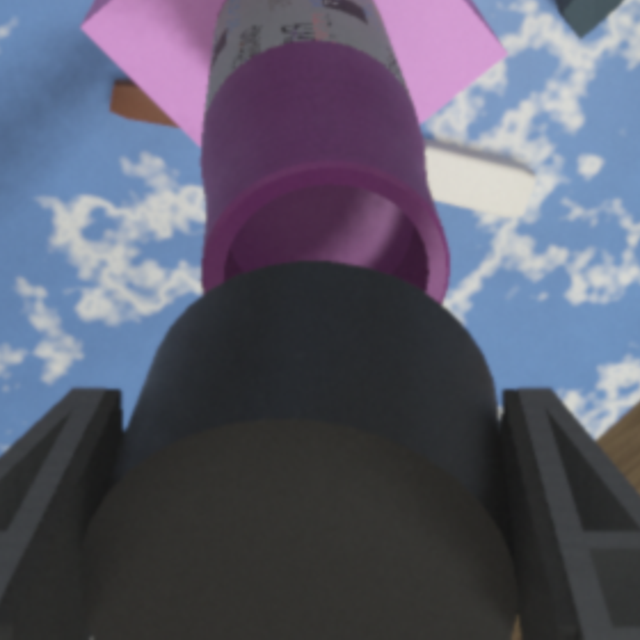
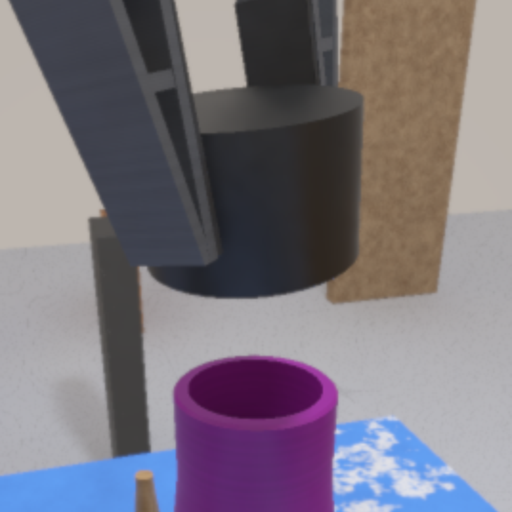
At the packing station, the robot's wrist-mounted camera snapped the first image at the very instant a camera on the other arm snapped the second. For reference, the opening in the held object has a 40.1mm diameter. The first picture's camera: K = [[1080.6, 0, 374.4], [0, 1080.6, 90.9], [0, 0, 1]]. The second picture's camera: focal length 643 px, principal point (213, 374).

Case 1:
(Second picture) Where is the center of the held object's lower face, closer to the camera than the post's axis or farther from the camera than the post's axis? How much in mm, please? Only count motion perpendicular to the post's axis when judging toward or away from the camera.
2.5 mm closer
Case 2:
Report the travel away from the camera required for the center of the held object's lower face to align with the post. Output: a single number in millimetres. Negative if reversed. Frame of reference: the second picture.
2.5
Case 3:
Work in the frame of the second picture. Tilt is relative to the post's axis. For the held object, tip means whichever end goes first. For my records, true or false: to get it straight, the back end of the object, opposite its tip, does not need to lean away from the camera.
False
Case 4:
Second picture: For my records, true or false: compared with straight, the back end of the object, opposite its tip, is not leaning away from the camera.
True
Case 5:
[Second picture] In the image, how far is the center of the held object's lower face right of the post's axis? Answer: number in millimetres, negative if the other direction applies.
-1.1
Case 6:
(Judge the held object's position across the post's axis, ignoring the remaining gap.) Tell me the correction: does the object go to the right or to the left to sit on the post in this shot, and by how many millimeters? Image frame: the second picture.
To the right, 1.1 millimeters
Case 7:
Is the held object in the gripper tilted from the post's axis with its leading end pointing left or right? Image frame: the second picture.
right
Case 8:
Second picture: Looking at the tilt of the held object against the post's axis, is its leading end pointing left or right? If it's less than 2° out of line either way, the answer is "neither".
right
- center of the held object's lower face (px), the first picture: (321, 413)
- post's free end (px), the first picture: (327, 277)
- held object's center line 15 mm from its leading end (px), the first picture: (310, 498)
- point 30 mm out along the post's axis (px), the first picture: (341, 397)
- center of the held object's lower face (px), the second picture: (251, 253)
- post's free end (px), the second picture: (254, 386)
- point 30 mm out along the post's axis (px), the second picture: (256, 262)
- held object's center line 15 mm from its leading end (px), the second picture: (247, 182)
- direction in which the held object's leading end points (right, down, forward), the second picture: [0.09, 0.84, 0.53]
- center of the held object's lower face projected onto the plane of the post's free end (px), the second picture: (250, 391)
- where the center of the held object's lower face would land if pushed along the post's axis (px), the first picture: (310, 279)
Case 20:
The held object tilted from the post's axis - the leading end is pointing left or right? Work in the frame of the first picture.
right
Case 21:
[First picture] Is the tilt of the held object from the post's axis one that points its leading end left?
no
